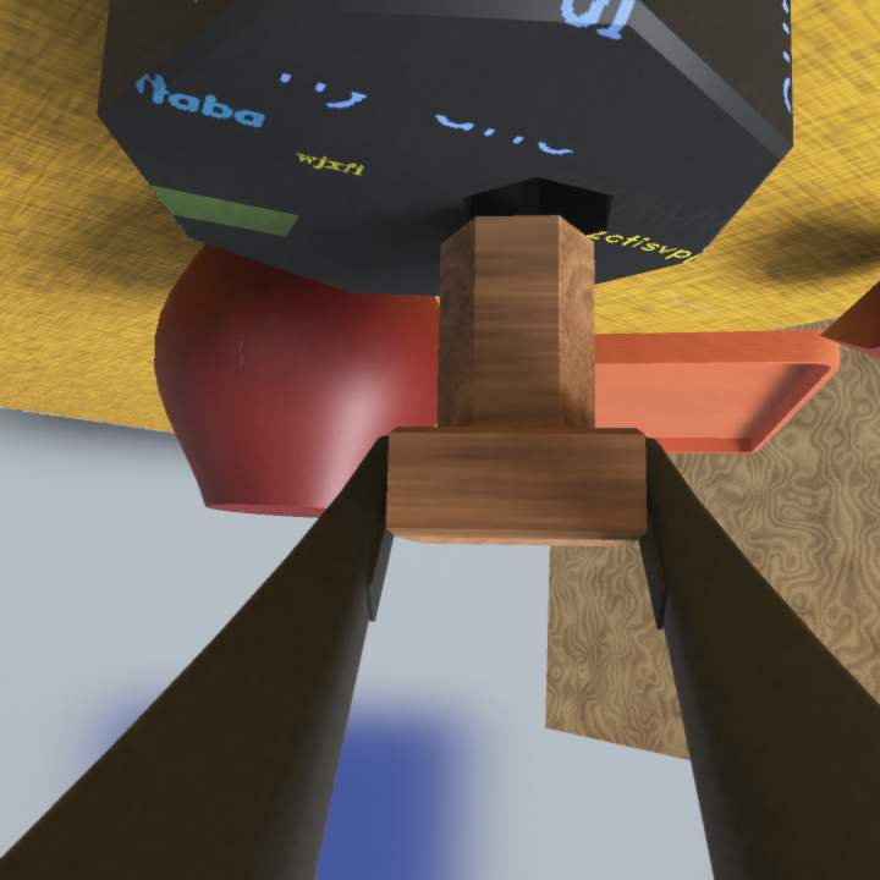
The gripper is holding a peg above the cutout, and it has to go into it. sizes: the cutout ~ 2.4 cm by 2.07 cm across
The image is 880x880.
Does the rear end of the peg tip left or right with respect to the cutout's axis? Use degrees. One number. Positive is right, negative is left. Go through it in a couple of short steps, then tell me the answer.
Tip at [516, 243]
30 mm back along its center line: [515, 437]
If it were straight, that would be at [510, 437]
The difference has a component of 4.9 px right
At about 6.82 px/mm, that's 4.9 / 6.82 = 0.7 mm
Its rear end leans asin(0.7 / 30) = 1° that way, so its tip points left
Answer: 1
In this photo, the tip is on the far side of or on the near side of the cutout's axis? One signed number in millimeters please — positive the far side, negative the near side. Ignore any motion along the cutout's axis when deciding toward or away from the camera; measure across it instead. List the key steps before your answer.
Tip at [516, 243], cutout at [537, 214]
Gap along the axis ≈ 2.2 mm
Pushed straight in, it lands at [517, 229]
Its miss has a component of 15.1 px to the far side
Scale that way ≈ 2.74 px/mm
Offset = 15.1 / 2.74 = 5.5 mm
Answer: 5.5
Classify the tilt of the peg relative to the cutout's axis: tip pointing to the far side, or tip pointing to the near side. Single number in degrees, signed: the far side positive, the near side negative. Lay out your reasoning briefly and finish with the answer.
If it were straight, the peg would be seen about 68° from end-on
It's seen about 68° from end-on
Its rear end leans 68 - 68 = 0°
Answer: 0
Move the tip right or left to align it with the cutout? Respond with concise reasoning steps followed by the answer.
Tip at [516, 243], cutout at [537, 214]
Gap along the axis ≈ 2.2 mm
Pushed straight in, it lands at [517, 229]
Its miss has a component of 19.8 px left
Scale that way ≈ 6.72 px/mm
Offset = 19.8 / 6.72 = 2.9 mm
Answer: Right
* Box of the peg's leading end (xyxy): [444, 215, 590, 266]
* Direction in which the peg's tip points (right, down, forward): [0.02, -0.99, 0.15]
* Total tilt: 1°
